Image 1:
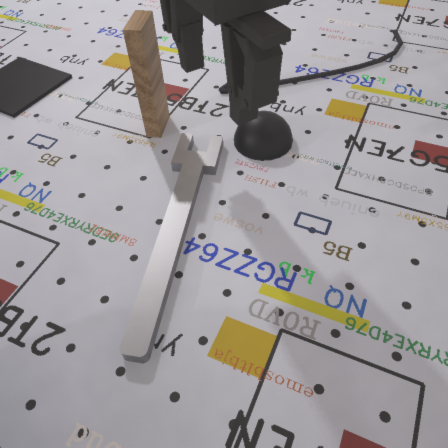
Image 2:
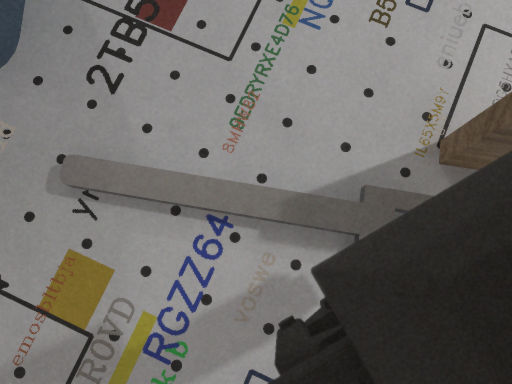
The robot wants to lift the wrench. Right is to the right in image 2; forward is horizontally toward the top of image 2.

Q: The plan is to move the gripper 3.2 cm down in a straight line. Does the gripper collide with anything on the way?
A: No
